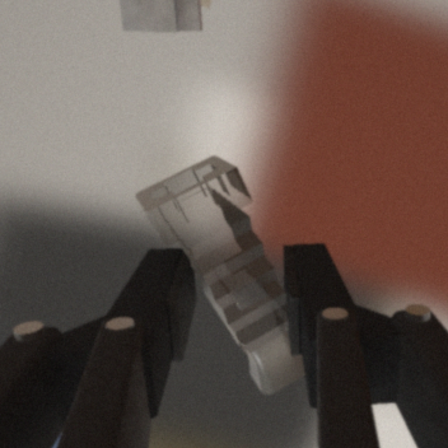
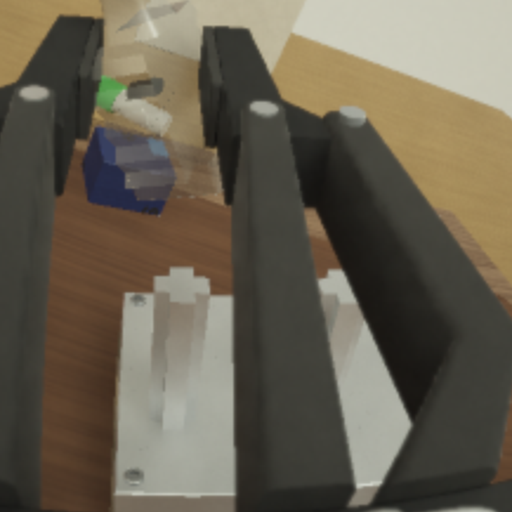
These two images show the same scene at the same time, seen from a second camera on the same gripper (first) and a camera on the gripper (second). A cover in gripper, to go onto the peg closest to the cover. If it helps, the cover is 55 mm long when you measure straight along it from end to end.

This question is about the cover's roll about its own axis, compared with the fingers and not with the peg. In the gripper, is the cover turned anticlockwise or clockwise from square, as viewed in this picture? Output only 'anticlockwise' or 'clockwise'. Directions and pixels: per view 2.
clockwise

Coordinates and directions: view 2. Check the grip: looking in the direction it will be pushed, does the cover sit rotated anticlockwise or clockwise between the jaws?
It sits rotated clockwise between the jaws.

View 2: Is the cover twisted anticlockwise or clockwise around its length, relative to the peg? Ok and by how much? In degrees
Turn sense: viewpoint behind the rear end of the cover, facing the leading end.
18 deg clockwise

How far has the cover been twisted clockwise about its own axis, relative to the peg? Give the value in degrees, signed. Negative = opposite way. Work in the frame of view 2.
+18

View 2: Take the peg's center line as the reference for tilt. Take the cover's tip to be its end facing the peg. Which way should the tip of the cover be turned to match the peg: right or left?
Left

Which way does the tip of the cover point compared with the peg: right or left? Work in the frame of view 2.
Right

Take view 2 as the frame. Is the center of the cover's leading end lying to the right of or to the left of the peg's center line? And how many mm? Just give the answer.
0.5 mm left

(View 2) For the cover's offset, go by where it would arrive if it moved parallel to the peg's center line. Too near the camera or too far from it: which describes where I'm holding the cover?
Too far from it.

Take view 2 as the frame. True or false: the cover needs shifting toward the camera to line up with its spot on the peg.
True

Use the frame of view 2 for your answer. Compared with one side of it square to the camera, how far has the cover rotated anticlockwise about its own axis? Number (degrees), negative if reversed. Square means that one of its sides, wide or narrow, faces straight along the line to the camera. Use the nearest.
-26
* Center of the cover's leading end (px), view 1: [183, 181]
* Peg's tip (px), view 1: [164, 30]
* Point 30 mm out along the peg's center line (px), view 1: [179, 184]
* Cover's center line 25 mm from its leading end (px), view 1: [231, 274]
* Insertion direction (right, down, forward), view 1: [0.01, -0.91, -0.42]
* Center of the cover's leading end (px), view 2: [189, 173]
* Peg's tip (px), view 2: [182, 284]
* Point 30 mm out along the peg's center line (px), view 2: [190, 186]
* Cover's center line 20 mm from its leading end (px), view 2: [163, 98]
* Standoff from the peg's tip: 30.7 mm
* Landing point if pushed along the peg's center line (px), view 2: [181, 272]
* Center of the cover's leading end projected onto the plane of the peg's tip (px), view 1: [168, 29]
